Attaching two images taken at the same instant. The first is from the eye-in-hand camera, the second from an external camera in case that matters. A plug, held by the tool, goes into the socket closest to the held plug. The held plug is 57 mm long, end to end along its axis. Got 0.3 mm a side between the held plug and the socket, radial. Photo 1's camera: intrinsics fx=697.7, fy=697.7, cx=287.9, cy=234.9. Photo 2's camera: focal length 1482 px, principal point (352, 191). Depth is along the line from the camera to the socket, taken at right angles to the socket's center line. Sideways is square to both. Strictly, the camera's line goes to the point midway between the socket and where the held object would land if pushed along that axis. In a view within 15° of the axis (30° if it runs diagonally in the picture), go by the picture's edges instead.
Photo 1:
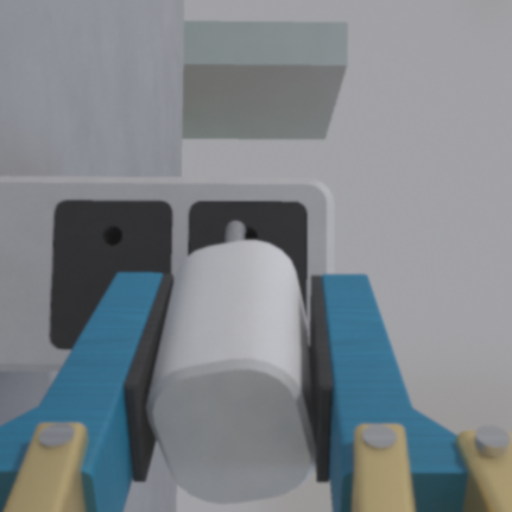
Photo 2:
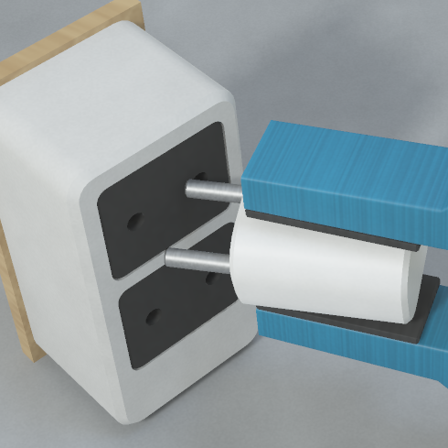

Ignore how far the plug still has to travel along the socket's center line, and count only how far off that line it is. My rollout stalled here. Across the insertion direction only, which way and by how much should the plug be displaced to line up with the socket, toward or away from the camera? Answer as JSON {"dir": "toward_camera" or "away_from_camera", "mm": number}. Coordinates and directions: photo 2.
{"dir": "away_from_camera", "mm": 1.0}
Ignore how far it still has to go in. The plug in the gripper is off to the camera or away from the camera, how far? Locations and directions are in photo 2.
To the camera, 1.0 mm.
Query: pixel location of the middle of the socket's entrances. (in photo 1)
(247, 274)
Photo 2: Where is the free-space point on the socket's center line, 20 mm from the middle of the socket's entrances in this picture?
(222, 245)
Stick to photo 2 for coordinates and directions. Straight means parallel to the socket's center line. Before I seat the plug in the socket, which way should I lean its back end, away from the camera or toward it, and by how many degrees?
Toward the camera, by 17 degrees.
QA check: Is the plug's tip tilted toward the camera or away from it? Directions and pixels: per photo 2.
The tip is tilted 17° toward the camera.
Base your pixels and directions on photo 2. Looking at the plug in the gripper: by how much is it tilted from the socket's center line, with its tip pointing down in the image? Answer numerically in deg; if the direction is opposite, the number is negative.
31
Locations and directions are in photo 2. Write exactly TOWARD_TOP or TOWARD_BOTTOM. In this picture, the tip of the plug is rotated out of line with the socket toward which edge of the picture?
TOWARD_BOTTOM
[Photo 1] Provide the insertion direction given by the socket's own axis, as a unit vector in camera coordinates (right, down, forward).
[-0.01, 0.10, 0.99]
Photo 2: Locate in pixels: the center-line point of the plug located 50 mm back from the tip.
(389, 246)
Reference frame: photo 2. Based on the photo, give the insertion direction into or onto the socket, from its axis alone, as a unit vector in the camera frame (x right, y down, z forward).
[-0.69, -0.49, 0.53]
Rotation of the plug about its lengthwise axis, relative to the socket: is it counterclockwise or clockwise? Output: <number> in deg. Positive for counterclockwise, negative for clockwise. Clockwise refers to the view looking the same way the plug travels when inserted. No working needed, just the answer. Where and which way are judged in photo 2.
12
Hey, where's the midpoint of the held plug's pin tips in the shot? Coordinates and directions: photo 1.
(245, 262)
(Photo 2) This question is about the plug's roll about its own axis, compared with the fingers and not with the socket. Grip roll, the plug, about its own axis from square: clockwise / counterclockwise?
counterclockwise
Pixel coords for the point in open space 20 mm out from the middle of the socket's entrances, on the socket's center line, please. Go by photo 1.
(242, 270)
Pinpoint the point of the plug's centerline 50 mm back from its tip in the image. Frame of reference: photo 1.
(235, 411)
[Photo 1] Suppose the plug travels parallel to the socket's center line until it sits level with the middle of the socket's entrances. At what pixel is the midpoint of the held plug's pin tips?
(246, 264)
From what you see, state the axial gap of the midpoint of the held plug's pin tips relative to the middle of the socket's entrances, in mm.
6.5 mm
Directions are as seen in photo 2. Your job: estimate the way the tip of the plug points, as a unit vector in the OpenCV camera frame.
[-0.98, -0.11, 0.18]
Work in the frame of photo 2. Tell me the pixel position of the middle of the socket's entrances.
(168, 201)
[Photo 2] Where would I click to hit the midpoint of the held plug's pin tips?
(176, 221)
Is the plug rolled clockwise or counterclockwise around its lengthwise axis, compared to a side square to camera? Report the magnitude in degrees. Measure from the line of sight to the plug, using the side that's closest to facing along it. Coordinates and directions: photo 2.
clockwise, 31°
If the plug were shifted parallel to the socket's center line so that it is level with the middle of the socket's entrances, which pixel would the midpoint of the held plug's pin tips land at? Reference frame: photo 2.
(159, 207)
